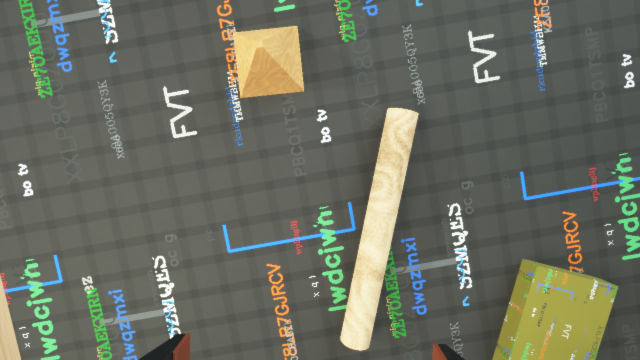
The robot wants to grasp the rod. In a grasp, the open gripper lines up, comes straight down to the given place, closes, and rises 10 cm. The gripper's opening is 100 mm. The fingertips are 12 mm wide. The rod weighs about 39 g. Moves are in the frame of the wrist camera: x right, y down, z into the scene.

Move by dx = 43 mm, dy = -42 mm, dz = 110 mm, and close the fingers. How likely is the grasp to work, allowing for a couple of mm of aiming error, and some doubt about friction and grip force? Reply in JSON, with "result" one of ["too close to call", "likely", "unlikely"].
{"result": "likely"}

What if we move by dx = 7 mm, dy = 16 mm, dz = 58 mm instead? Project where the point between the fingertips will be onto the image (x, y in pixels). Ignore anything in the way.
(325, 328)

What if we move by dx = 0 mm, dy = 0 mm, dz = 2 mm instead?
(311, 348)

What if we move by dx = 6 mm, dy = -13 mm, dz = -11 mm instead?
(325, 331)

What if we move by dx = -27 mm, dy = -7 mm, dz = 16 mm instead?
(254, 319)
